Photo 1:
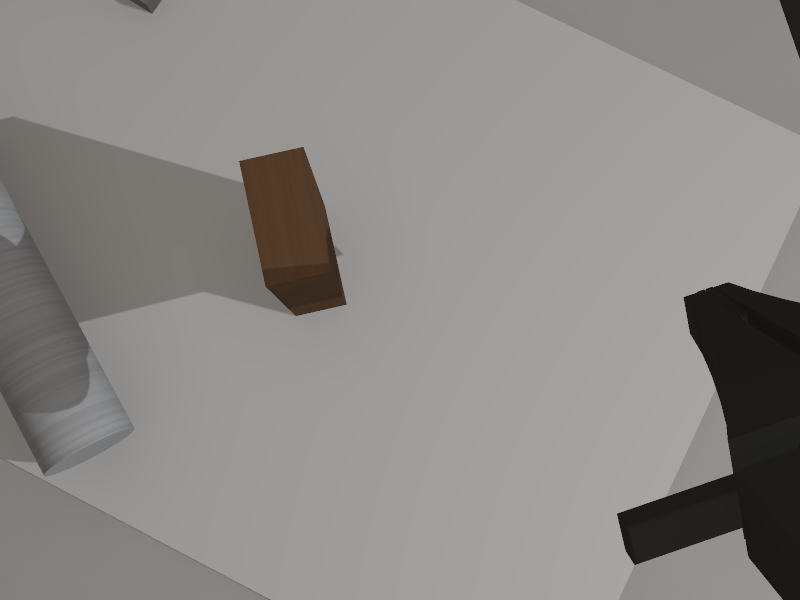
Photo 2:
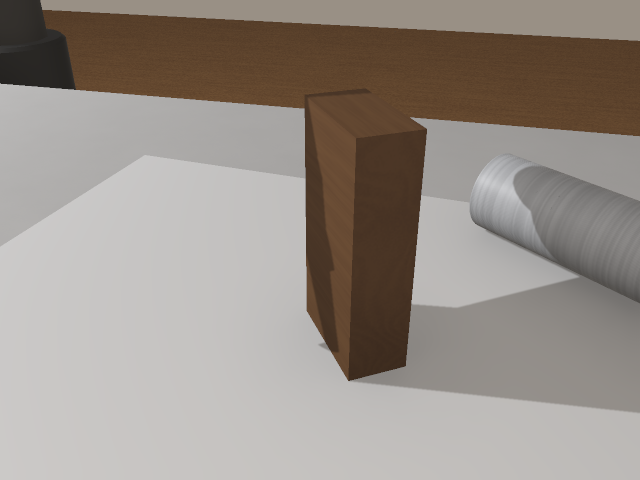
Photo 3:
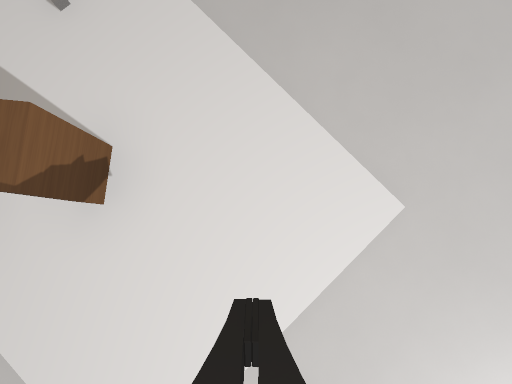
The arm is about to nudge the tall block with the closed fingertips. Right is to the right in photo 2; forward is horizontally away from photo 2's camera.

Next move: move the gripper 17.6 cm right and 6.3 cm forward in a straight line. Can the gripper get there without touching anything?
Yes
